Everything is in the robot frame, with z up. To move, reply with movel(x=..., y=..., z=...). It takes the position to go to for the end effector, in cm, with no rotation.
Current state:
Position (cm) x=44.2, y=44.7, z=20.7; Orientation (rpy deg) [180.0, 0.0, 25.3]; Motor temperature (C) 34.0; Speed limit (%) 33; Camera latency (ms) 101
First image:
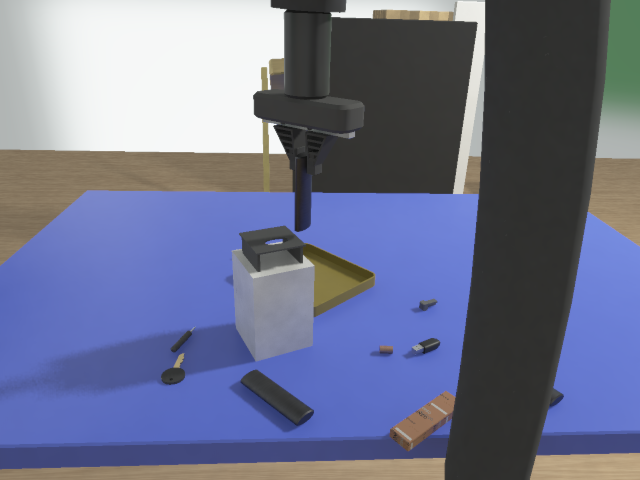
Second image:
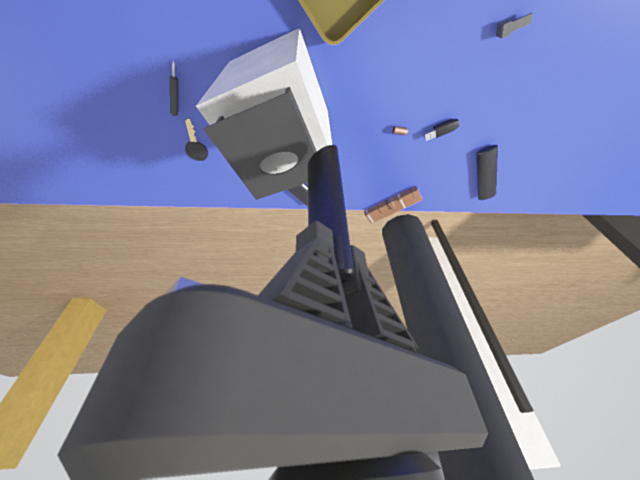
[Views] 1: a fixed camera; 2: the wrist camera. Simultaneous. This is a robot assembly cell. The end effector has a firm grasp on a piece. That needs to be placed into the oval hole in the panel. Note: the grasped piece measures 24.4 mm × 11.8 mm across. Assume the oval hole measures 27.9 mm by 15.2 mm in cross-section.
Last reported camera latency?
101 ms

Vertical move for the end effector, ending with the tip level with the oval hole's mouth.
movel(x=44.2, y=44.7, z=19.7)

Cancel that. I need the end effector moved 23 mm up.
movel(x=44.2, y=44.7, z=23.0)
